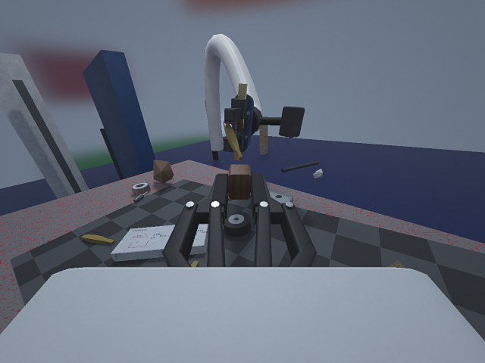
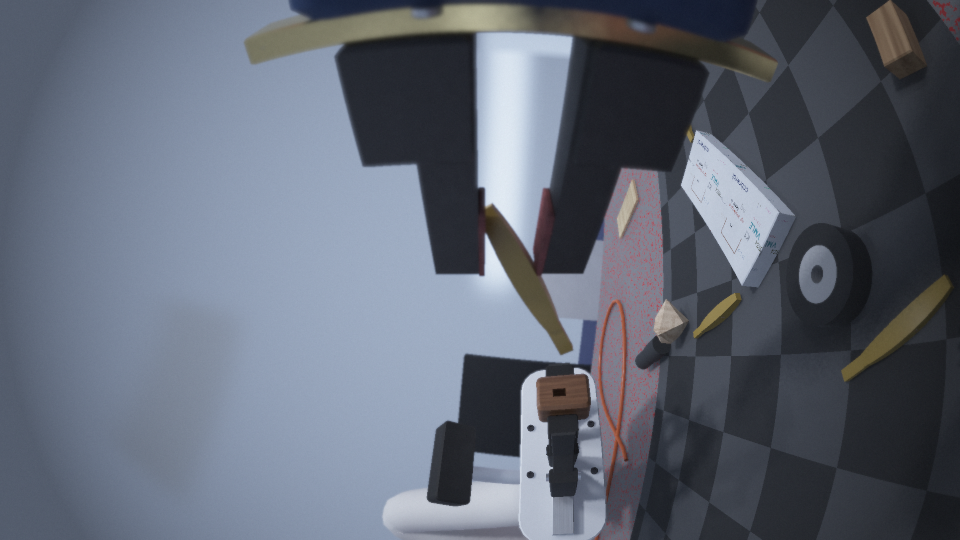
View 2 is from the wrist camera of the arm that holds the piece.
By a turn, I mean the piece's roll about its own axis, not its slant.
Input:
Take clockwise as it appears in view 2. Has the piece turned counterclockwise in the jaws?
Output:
no
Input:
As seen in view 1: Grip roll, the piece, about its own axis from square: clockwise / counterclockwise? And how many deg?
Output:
counterclockwise, 8.6°
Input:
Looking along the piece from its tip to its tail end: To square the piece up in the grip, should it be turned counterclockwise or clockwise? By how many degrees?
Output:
clockwise, 8.6°
